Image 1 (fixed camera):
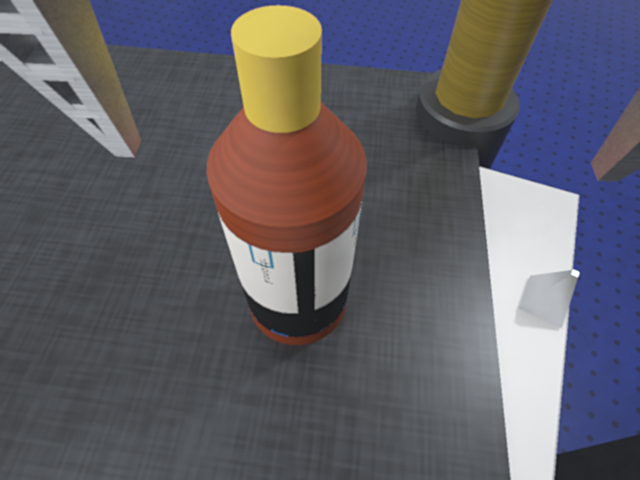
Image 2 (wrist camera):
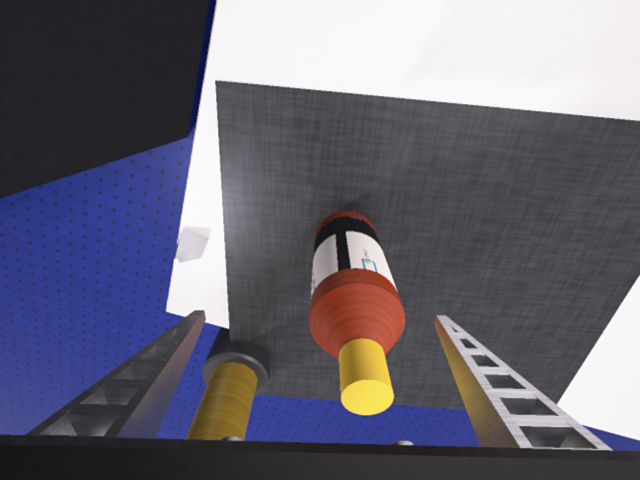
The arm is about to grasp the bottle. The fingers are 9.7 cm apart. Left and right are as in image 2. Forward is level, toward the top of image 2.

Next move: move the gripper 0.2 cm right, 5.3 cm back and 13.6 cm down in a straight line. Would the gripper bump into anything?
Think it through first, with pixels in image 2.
Path of the gripper's tip: (320, 317) to (324, 263)
Height above the table: 20.4 cm to 6.8 cm
After 7.9 cm, the body of the gripper hits the bottle at (367, 378).
Answer: Yes.
